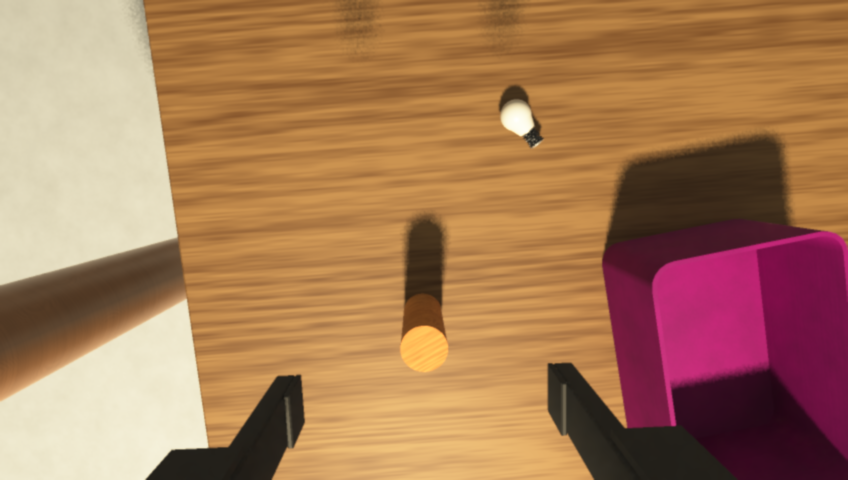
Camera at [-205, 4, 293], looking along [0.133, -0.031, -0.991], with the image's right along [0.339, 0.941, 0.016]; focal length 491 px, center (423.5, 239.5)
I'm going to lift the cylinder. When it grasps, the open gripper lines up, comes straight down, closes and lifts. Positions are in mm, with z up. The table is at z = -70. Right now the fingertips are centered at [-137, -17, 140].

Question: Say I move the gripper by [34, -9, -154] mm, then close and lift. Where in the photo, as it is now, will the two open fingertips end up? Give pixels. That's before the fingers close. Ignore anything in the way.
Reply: [363, 341] and [487, 335]

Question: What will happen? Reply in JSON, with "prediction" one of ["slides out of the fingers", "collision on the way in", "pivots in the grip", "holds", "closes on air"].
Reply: {"prediction": "holds"}
